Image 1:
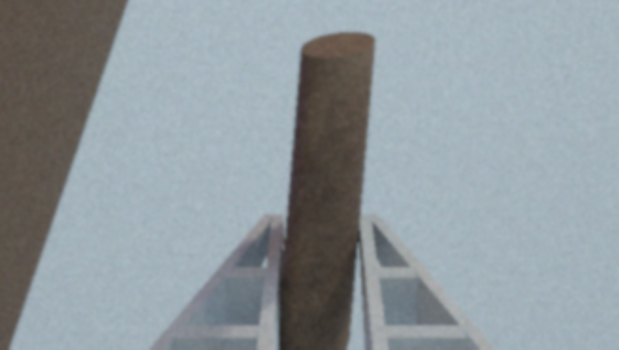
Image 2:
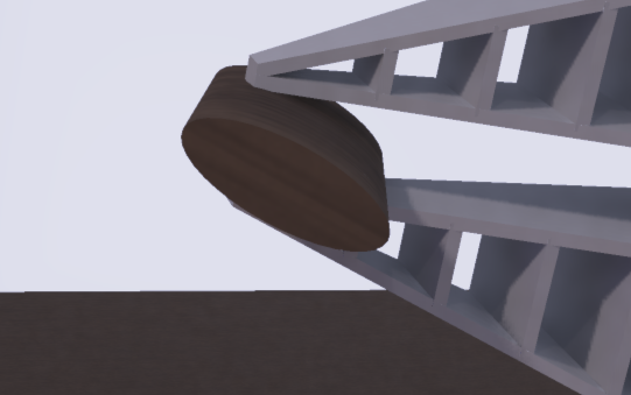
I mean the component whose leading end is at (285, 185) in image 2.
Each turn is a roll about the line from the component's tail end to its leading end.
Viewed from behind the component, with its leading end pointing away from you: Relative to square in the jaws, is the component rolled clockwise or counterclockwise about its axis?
Counterclockwise

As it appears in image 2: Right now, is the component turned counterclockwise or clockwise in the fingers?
Clockwise

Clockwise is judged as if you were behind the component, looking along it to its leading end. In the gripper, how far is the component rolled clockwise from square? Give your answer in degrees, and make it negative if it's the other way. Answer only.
-18

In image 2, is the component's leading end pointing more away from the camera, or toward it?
Toward
